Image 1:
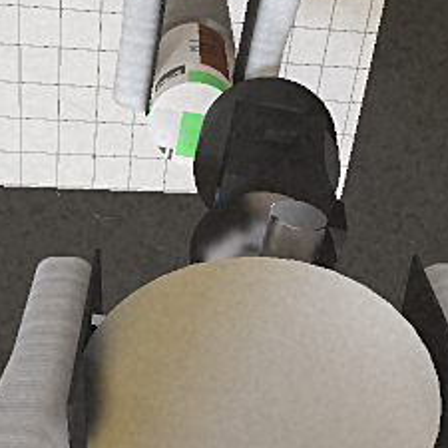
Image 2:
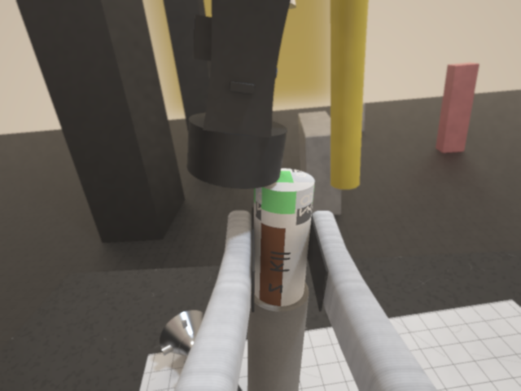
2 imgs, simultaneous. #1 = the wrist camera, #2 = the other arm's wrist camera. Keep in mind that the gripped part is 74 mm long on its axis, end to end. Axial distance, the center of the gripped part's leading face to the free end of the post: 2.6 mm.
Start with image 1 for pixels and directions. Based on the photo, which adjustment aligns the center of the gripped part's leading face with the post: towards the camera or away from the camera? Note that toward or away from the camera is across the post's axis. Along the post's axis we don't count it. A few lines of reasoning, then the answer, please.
Image 1: leading end at [267, 141], post at [193, 125]
Image 2: leading end at [234, 170], post at [284, 179]
Let g be the gap along the axis, d the offset away from image 1's camera, and s the offset to the right in image 1
s ≈ 13.6 mm
In image 1 it looks 3.1 mm out along the axis: 0.39 g + 0.92 d - 0.11 s = 3.1
In image 2 it looks 1.7 mm out along the axis: 0.93 g + 0.34 d - 0.15 s = 1.7
Solving: g = 2.6 mm, d = 3.9 mm
Answer: towards
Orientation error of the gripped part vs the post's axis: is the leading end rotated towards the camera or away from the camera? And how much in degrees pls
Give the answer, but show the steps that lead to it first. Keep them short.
Leading end at [267, 141]
50 mm back along its center line: [259, 291]
If it were straight, that would be at [300, 293]
The difference has a component of 5.1 px towards the camera
At about 6.13 px/mm, that's 5.1 / 6.13 = 0.8 mm
Its back end leans asin(0.8 / 50) = 1° that way, so its leading end points away from the camera
Answer: away, 1°
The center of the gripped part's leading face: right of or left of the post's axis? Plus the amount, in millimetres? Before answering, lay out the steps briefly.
Leading end at [267, 141], post at [193, 125]
Gap along the axis ≈ 2.6 mm
Pushed straight on, it lands at [266, 135]
Its miss has a component of 71.6 px right
Scale that way ≈ 5.27 px/mm
Offset = 71.6 / 5.27 = 13.6 mm
Answer: right, 13.6 mm
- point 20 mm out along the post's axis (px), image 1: [194, 172]
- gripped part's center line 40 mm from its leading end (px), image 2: [250, 6]
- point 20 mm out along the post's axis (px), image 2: [288, 107]
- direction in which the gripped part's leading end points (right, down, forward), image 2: [-0.13, 0.91, 0.40]
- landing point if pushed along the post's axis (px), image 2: [234, 179]
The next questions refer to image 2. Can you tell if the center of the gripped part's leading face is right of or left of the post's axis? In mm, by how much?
left, 14.1 mm
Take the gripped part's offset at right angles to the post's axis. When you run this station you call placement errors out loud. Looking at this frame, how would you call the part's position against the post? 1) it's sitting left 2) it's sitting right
1
